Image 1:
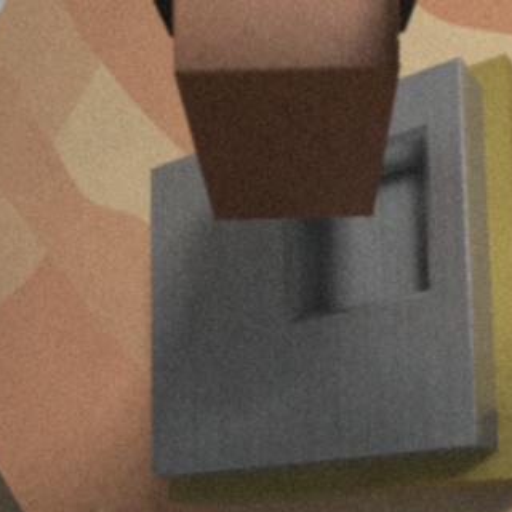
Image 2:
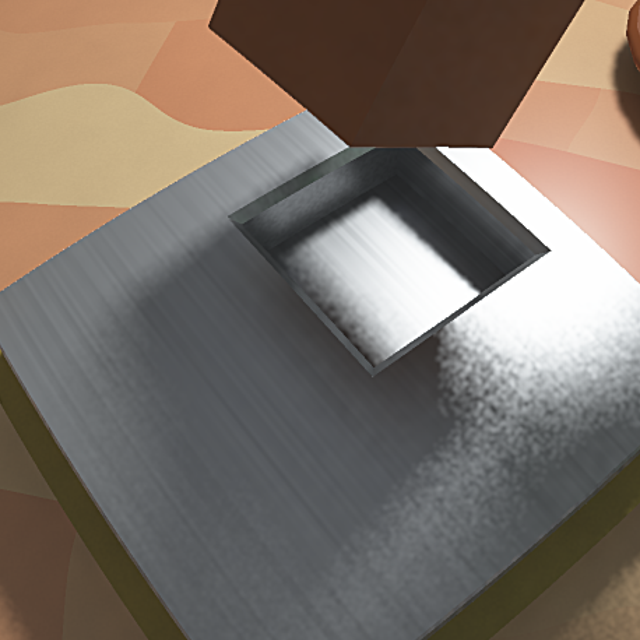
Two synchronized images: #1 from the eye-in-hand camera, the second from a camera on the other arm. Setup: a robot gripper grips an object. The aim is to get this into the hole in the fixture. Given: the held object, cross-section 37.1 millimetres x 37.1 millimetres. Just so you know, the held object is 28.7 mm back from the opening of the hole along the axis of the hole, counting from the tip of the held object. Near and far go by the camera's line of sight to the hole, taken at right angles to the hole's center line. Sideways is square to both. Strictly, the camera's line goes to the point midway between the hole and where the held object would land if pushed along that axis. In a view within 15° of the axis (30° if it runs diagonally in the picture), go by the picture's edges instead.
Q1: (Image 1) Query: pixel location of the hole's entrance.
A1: (352, 228)
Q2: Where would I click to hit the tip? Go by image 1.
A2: (292, 143)
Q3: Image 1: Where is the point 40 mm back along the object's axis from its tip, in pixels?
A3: (287, 33)
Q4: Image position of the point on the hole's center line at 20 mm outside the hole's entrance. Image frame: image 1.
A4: (313, 201)
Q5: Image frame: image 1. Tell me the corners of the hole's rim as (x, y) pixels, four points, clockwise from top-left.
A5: (287, 176), (420, 133), (426, 287), (290, 316)
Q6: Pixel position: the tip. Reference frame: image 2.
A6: (354, 86)
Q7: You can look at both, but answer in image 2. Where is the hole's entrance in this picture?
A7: (389, 230)
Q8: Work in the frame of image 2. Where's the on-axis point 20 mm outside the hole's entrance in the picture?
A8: (395, 158)
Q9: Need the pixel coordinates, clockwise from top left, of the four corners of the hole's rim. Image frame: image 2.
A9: (240, 217), (400, 127), (537, 248), (374, 362)
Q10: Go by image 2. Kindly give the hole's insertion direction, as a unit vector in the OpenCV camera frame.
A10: [-0.01, 0.41, 0.91]
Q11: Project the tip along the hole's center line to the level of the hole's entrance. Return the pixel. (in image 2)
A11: (352, 197)
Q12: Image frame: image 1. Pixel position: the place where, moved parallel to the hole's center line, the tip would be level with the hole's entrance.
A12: (350, 189)
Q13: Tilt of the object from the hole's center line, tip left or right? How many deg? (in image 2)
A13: Left, 23°
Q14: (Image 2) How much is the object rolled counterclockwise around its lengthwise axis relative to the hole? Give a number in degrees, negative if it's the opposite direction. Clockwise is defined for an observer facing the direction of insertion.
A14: 0
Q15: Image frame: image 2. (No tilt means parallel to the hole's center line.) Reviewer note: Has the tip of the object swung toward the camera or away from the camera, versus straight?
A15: The tip has swung 22° toward the camera.
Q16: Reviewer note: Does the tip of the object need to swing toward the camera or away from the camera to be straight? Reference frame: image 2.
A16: The tip needs to swing 22° away from the camera.
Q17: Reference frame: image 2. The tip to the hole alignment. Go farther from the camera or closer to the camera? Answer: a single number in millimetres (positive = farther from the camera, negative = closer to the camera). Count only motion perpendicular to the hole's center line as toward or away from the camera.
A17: -8.0
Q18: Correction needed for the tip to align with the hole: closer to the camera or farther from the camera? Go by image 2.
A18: Closer
